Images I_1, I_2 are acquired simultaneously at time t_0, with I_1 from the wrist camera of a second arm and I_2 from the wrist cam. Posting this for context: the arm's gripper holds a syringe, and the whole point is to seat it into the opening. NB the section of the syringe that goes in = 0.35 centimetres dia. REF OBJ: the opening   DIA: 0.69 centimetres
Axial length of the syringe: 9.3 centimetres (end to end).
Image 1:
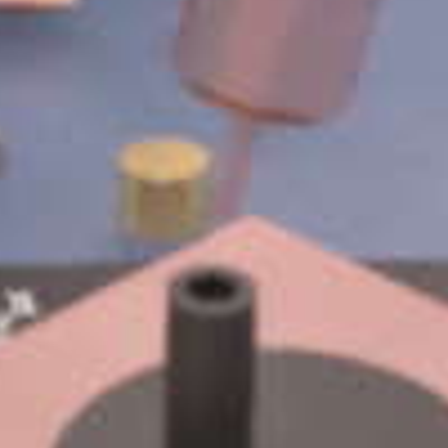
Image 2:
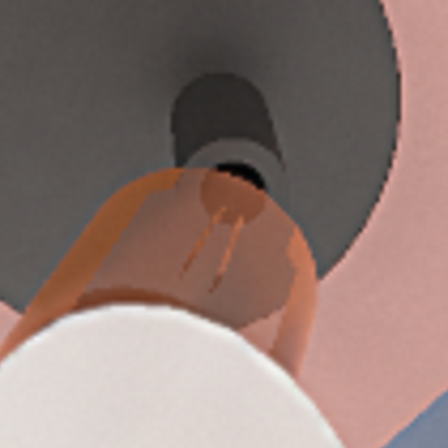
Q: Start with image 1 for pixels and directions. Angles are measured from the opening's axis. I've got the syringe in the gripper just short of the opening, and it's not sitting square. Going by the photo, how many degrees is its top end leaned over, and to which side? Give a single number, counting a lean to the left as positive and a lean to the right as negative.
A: -12°

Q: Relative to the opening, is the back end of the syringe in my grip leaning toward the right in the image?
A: Yes

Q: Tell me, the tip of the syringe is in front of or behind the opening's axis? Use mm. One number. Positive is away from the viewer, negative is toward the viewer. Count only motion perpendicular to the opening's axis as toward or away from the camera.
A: -0.5

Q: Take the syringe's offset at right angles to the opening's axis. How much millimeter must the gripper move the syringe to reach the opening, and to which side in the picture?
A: 1.2 mm to the left

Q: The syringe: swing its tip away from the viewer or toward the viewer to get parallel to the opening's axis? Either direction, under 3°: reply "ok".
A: ok
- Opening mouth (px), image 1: (211, 288)
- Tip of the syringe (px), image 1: (223, 217)
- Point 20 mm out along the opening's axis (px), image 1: (215, 143)
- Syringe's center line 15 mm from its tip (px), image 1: (252, 108)
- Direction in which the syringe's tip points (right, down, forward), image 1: [-0.21, 0.85, 0.48]
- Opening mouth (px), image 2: (233, 193)
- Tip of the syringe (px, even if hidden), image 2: (227, 221)
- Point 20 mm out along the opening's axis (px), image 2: (246, 262)
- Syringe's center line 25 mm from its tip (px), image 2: (184, 309)
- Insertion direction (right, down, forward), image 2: [0.09, -0.18, 0.98]
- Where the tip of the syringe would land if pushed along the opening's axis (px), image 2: (222, 187)
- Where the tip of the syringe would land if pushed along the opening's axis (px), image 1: (221, 290)
